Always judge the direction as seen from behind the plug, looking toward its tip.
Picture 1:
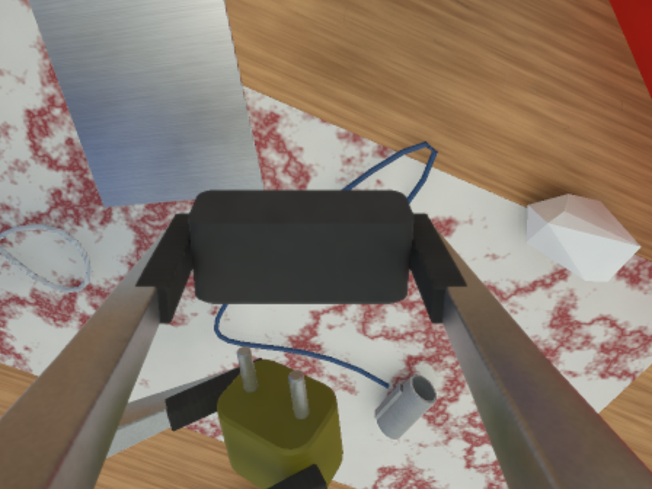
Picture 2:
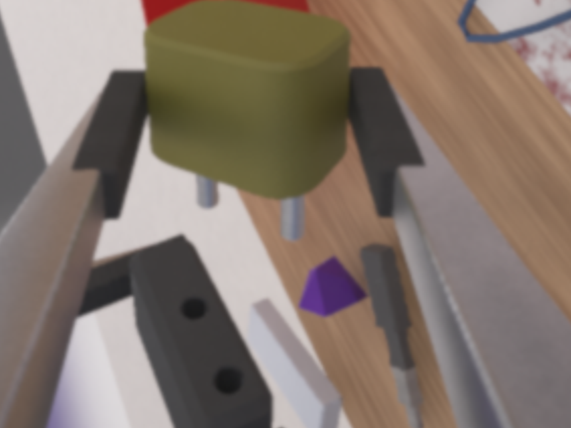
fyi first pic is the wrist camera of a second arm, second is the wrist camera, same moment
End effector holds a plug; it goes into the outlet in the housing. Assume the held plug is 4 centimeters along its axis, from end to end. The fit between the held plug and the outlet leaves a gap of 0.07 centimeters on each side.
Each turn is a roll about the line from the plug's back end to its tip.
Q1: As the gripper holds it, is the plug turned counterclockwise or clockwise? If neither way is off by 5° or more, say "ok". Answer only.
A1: Clockwise
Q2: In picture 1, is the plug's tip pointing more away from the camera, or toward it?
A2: Toward
